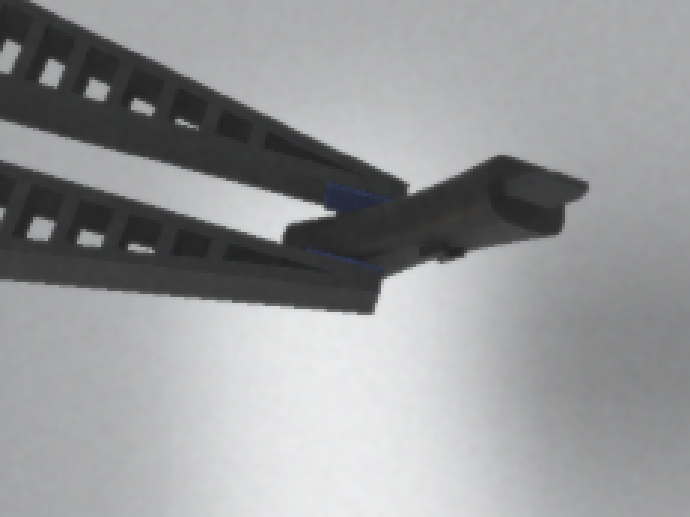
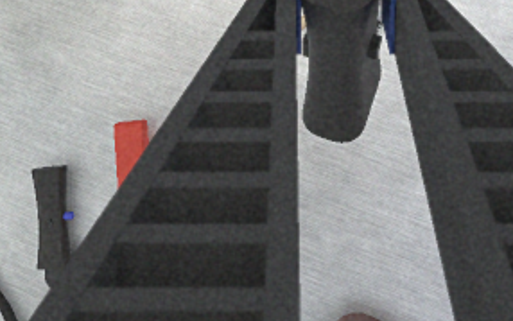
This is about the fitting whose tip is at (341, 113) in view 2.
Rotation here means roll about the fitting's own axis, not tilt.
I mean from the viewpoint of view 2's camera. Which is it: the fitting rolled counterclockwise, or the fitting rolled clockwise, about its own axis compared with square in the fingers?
clockwise
